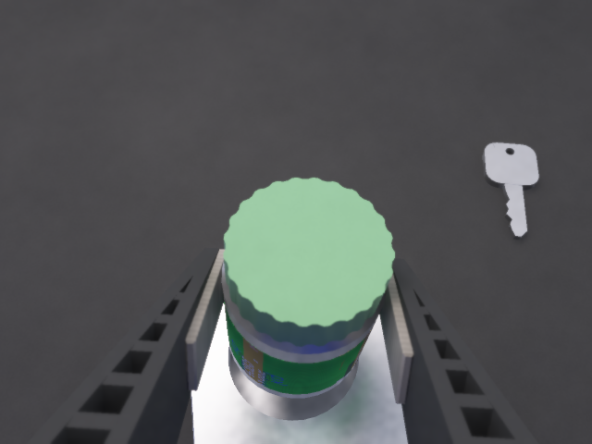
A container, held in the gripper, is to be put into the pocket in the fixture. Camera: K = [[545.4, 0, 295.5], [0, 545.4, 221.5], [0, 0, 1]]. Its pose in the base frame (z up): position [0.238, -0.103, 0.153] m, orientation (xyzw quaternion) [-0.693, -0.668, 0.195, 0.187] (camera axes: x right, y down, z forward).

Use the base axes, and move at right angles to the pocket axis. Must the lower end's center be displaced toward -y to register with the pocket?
yes
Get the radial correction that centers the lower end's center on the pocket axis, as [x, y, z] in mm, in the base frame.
[2.4, -0.9, 0.0]
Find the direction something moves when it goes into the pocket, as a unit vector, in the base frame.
[0.00, 0.00, -1.00]
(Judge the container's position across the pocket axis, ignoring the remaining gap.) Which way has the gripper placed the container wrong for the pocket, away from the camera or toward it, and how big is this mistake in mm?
Away from the camera, 2.4 mm.
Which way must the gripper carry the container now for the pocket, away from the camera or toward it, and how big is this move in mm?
Toward the camera, 2.4 mm.
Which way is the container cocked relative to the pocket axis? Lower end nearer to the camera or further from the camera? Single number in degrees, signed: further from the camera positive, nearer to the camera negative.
-1
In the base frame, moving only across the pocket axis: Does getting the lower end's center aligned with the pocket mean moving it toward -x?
no
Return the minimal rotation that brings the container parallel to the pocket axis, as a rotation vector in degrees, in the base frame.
[5, 1, 0]
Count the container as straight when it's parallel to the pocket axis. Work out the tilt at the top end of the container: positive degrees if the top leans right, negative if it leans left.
+5°
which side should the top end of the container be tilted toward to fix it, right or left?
left
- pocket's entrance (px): (293, 352)
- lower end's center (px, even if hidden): (295, 332)
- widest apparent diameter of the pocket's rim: 131 px
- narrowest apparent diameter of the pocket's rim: 128 px
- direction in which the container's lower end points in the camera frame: [-0.06, 0.54, 0.84]
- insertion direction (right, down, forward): [0.02, 0.52, 0.85]
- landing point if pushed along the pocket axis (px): (295, 344)
